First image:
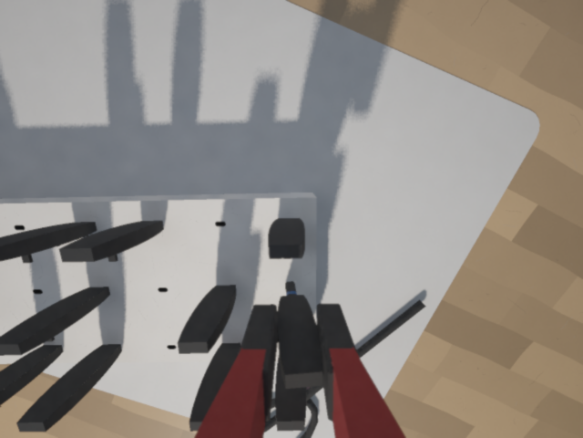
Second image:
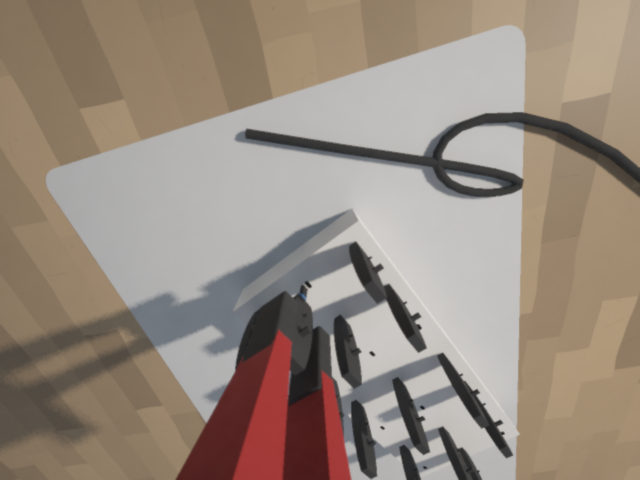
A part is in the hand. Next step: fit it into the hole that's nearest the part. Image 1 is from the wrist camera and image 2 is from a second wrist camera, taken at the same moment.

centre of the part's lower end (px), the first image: (289, 283)
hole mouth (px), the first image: (290, 288)
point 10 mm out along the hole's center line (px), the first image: (289, 299)
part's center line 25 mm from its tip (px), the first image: (294, 314)
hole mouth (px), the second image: (308, 284)
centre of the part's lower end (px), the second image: (304, 287)
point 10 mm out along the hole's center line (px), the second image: (307, 295)
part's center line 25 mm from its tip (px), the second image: (299, 314)
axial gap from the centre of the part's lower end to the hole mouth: 0.3 mm
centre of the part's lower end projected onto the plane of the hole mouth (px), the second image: (304, 287)
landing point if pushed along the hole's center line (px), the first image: (289, 283)
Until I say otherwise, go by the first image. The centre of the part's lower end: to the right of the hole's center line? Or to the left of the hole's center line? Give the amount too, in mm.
0.2 mm left
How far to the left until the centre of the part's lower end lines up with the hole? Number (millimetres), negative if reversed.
-0.2
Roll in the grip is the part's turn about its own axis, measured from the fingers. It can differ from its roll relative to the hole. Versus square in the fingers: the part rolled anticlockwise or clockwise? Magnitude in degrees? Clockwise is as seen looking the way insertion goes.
0°
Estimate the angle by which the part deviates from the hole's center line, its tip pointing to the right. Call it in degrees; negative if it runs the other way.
-5
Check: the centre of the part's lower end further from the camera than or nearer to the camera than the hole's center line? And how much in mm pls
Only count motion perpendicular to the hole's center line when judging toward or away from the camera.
2.7 mm nearer
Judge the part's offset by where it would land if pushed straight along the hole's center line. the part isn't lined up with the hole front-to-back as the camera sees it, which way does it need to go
back, away from the camera
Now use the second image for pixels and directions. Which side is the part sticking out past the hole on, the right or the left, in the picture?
left
